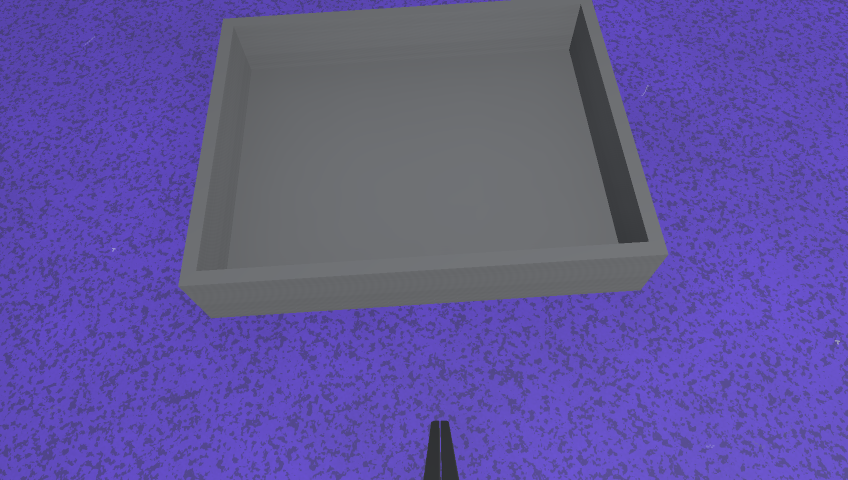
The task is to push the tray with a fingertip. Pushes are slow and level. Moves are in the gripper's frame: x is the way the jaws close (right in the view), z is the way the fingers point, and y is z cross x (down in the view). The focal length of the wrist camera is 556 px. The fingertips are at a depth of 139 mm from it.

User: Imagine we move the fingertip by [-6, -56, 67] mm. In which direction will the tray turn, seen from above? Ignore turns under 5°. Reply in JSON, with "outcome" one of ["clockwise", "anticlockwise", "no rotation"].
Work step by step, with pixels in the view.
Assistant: The push goes from [440, 431] to [416, 152].
In the view, it goes mostly up.
The center of mass is at [416, 152].
The push's line passes through the center of mass.
Pushing up, through the center of mass, slides it with almost no turn.
Answer: {"outcome": "no rotation"}
